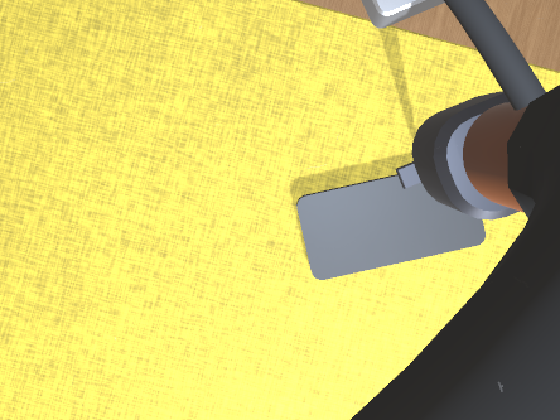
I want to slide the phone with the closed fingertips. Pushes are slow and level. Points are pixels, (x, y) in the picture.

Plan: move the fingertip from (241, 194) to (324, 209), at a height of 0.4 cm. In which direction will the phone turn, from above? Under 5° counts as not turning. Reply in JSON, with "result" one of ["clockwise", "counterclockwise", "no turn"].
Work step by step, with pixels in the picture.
In the picture, it goes mostly right.
The center of mass is at (390, 220).
The push's line passes through the center of mass.
Pushing right, through the center of mass, slides it with almost no turn.
Answer: {"result": "no turn"}
